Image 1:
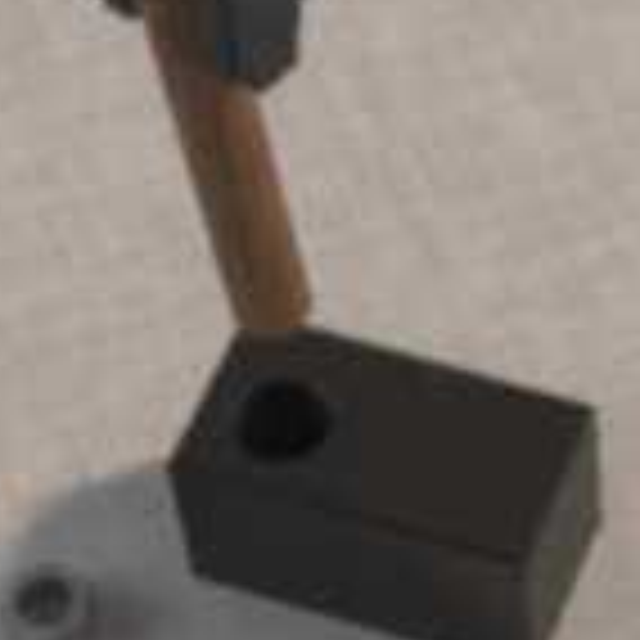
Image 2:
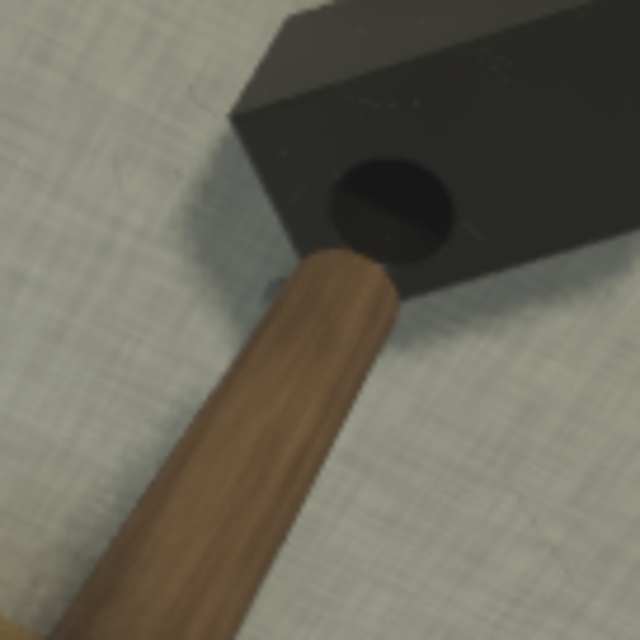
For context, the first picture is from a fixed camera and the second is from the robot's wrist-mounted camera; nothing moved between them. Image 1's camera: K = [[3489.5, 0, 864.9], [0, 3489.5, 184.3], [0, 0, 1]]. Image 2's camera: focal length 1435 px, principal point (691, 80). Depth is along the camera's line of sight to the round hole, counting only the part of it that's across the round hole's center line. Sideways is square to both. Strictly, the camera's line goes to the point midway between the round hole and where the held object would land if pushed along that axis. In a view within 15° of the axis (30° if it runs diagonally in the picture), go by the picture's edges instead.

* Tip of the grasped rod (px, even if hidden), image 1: (273, 311)
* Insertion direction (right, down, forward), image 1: [-0.03, 0.60, 0.80]
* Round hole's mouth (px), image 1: (281, 419)
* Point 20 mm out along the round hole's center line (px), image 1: (270, 358)

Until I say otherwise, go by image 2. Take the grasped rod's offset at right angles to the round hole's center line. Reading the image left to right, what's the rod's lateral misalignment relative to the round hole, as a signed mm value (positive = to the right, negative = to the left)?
-2.8 mm

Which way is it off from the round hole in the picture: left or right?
Left
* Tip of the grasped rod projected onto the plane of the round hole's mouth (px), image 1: (289, 400)
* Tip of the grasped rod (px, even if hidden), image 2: (344, 296)
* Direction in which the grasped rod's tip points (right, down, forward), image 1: [0.06, 0.67, 0.74]
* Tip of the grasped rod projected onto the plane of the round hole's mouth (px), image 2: (379, 190)

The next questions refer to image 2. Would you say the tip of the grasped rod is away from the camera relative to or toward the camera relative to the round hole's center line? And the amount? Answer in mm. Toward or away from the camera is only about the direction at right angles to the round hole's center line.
3.4 mm toward

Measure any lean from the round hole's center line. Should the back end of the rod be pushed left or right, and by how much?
Right, 7°

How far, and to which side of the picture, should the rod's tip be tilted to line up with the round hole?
7° to the left
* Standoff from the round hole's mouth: 29.0 mm
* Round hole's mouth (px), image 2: (392, 215)
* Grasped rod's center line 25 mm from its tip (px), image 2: (277, 411)
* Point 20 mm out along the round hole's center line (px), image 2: (370, 286)
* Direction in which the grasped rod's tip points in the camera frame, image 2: [0.08, -0.38, 0.92]

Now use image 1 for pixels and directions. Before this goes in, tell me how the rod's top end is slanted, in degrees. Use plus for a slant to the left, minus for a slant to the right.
+4°

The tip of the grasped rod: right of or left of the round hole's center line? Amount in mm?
2.2 mm right
